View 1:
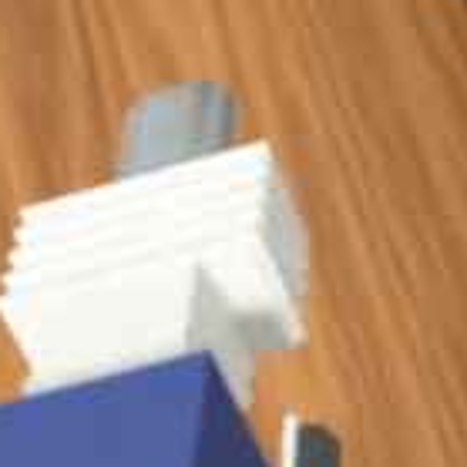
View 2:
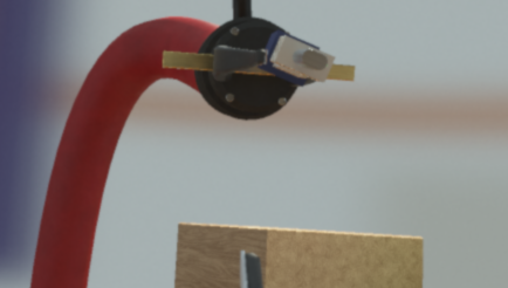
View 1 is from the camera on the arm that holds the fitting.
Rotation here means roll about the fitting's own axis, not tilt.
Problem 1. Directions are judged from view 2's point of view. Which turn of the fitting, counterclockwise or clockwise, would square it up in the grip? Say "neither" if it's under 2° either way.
counterclockwise

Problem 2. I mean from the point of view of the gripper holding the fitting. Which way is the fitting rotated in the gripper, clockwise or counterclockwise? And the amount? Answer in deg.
counterclockwise, 19°

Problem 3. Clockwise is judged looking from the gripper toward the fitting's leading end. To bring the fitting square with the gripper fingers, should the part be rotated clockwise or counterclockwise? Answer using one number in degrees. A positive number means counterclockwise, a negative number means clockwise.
-19
